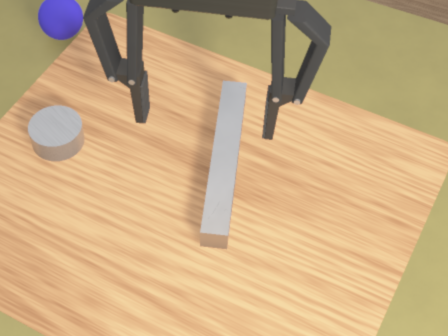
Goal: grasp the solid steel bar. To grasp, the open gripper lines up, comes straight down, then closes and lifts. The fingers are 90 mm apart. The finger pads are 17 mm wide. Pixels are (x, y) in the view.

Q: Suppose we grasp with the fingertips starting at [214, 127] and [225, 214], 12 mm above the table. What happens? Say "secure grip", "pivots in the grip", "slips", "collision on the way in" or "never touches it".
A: collision on the way in
